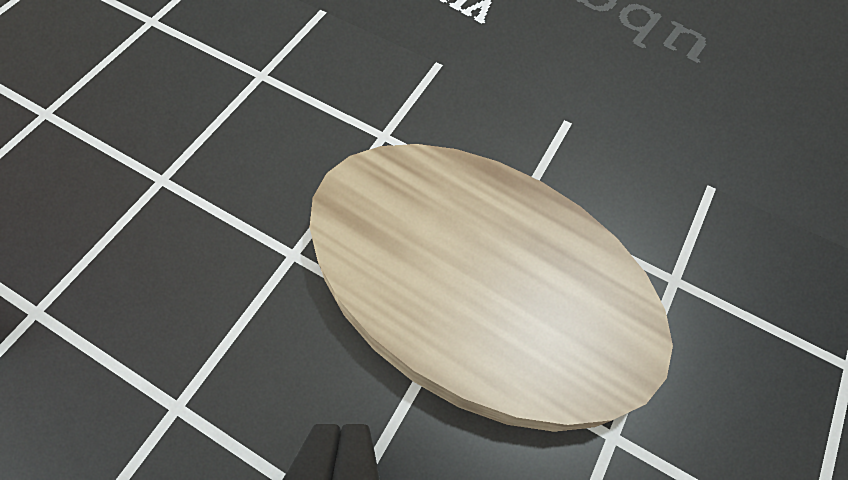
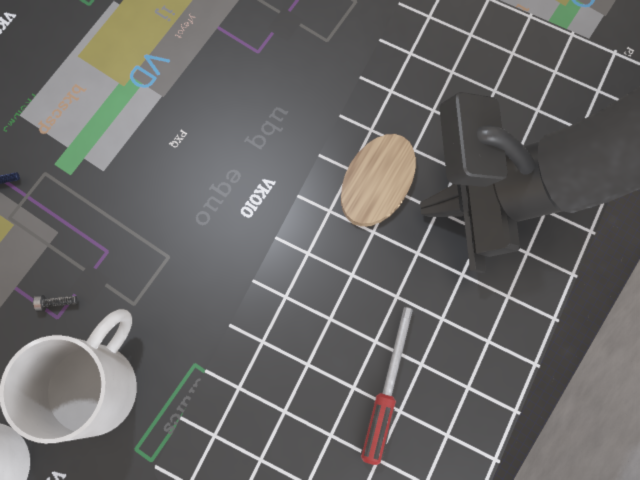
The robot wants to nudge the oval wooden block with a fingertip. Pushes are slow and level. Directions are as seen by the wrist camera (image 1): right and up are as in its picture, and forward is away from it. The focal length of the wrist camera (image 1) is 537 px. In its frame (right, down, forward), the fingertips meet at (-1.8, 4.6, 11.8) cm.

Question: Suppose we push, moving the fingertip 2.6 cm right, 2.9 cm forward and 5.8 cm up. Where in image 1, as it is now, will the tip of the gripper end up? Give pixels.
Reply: (453, 199)

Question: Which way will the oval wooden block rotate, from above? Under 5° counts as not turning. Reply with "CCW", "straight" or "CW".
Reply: CW

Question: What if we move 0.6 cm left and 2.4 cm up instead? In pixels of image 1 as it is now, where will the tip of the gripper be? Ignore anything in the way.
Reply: (315, 342)
